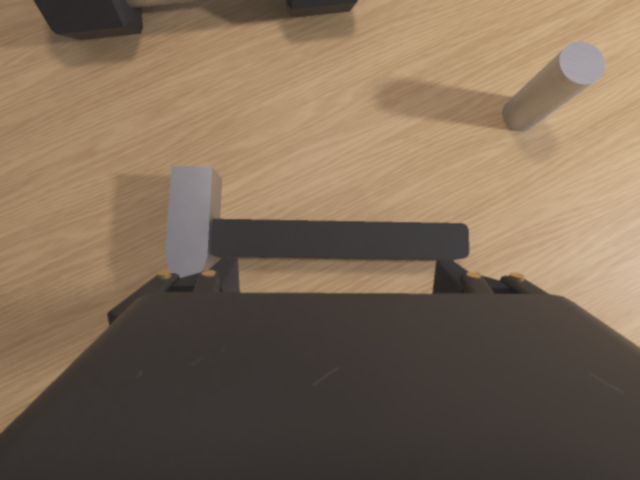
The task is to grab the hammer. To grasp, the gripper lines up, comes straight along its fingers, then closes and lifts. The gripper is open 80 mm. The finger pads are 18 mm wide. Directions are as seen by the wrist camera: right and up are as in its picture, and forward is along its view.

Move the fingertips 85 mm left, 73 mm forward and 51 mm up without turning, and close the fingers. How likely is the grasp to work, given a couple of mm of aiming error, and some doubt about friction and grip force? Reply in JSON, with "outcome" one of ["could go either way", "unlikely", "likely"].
{"outcome": "likely"}

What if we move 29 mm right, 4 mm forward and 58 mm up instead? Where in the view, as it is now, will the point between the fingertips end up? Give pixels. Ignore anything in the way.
(405, 141)

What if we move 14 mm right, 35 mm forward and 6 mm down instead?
(362, 284)

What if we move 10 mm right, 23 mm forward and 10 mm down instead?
(356, 296)

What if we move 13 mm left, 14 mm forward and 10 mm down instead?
(307, 299)

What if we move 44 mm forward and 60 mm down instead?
(333, 383)

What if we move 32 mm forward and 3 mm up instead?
(333, 266)

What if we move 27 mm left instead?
(271, 279)

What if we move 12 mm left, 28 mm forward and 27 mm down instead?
(310, 328)
